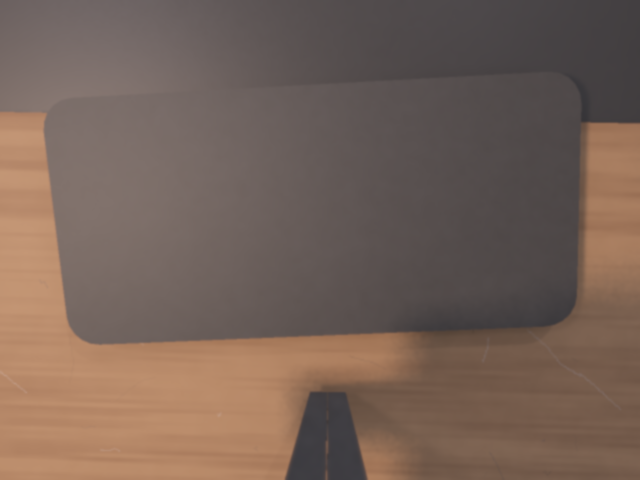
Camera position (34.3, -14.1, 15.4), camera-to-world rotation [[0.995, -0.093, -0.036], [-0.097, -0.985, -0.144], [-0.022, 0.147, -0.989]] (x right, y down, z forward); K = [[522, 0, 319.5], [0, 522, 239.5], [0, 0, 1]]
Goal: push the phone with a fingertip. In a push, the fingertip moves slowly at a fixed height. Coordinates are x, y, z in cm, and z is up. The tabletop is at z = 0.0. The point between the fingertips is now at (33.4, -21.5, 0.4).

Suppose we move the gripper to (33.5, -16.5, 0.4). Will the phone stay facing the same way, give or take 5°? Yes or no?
Yes
